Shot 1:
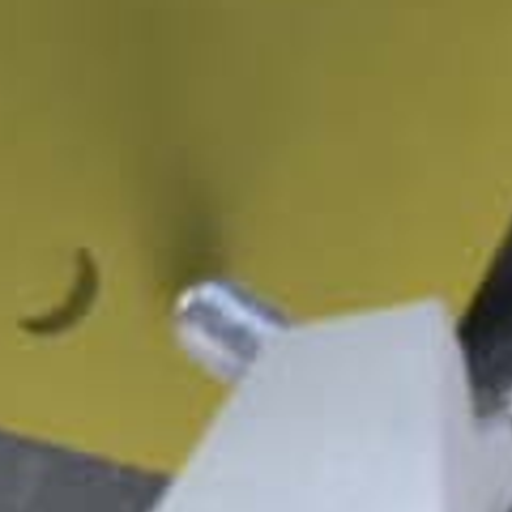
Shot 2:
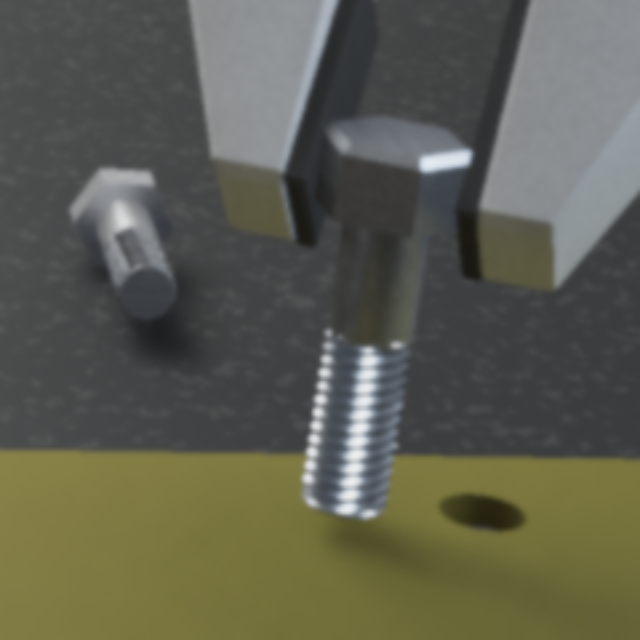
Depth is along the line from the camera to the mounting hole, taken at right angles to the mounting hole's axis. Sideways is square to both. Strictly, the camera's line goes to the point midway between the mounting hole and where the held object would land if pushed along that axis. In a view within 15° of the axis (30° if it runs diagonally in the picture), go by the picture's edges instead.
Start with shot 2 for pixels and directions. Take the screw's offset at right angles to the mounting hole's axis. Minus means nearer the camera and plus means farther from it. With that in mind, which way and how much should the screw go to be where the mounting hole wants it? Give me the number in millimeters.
+8 mm
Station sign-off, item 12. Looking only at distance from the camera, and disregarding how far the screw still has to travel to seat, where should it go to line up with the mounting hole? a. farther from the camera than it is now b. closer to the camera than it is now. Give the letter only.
a
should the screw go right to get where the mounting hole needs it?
yes
